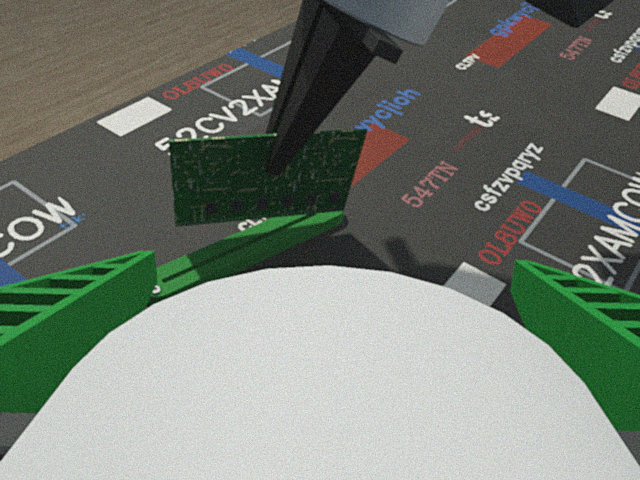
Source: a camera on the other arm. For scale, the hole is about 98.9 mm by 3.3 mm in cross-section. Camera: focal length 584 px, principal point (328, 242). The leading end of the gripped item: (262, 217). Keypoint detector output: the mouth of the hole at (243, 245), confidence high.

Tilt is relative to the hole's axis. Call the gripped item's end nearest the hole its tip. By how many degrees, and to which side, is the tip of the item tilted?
5° to the left

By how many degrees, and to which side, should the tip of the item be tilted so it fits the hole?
5° to the right

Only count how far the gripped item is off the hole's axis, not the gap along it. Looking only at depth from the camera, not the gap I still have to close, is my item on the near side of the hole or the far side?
It's on the far side.

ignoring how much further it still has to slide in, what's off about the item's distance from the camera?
it's too far

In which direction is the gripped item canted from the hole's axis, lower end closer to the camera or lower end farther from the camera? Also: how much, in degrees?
Farther, 11°

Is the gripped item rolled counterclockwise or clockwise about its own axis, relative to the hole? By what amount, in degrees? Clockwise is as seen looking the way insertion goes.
Clockwise, 22°

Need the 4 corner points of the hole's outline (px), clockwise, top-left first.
(162, 278), (312, 212), (315, 215), (165, 282)

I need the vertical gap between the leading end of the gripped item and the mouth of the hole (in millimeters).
8 mm

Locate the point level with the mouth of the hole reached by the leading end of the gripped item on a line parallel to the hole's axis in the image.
(262, 227)
